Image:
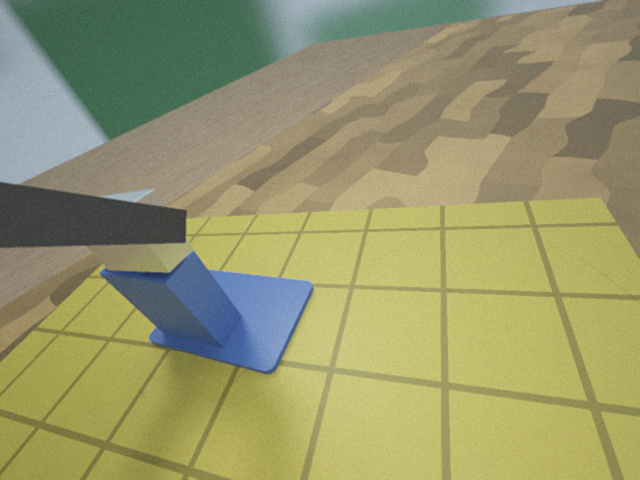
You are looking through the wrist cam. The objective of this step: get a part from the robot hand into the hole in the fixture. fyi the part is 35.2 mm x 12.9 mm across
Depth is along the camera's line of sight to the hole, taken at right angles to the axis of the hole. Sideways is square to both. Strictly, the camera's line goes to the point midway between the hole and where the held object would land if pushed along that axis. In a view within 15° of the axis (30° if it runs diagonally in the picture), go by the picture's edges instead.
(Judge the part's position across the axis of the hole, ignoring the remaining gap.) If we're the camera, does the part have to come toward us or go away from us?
away from us
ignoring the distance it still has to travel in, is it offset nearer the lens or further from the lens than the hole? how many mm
nearer the lens, 6.1 mm
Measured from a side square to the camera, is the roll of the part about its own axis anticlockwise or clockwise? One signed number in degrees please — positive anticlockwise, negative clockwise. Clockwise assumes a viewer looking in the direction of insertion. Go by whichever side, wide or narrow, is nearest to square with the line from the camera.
27
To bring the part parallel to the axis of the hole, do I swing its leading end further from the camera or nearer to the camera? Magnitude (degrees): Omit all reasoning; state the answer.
further, 6°
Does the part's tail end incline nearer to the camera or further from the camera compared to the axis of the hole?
further
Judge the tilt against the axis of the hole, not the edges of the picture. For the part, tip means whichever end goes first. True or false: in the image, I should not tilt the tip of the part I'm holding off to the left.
True
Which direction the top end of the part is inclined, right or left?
It is inclined to the right.
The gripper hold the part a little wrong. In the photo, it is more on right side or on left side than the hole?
Right side
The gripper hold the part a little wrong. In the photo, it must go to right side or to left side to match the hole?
Left side
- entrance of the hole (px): (145, 262)
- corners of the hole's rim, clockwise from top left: (103, 271), (129, 247), (189, 253), (165, 279)
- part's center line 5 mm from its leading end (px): (142, 249)
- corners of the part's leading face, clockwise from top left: (108, 270), (134, 249), (193, 249), (169, 272)
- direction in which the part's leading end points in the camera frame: [0.27, 0.79, 0.54]
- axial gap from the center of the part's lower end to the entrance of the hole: 2.9 mm
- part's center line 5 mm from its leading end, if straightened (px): (141, 250)
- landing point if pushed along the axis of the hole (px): (154, 265)
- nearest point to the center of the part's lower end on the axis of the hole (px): (140, 257)
